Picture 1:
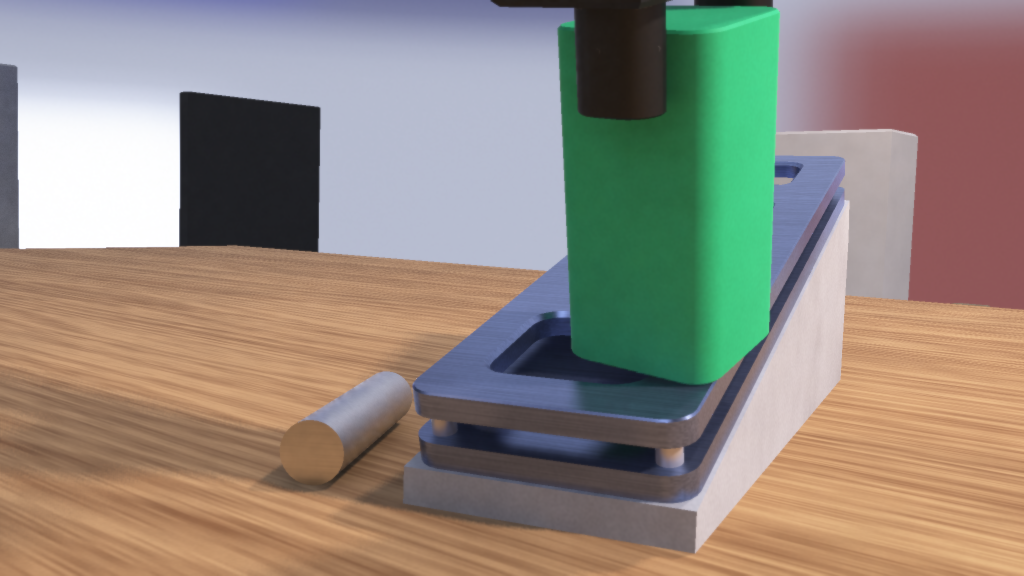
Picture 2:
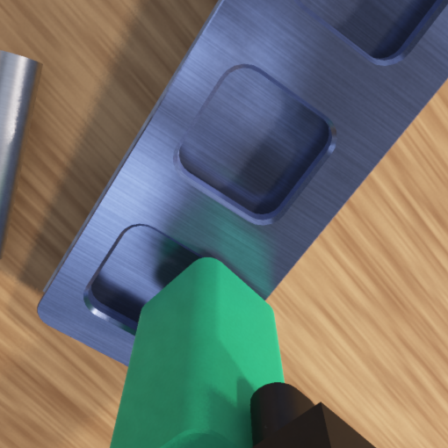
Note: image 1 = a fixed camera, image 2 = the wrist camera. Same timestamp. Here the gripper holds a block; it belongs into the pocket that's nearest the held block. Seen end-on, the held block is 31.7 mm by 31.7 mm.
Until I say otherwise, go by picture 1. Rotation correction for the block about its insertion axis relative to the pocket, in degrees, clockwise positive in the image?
-12
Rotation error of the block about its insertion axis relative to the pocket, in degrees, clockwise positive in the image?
+12
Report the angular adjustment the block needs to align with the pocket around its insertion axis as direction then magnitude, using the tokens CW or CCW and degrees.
CCW 12
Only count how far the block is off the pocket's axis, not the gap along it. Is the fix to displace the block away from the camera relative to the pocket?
Yes
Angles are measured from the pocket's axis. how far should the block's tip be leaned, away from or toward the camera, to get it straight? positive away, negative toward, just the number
-3°
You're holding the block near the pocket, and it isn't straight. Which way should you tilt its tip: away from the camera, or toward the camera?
toward
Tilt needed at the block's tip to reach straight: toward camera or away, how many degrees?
Toward, 3°
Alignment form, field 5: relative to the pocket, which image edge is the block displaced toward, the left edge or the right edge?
Right edge
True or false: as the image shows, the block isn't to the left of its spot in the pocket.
True
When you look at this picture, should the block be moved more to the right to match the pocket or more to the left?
left
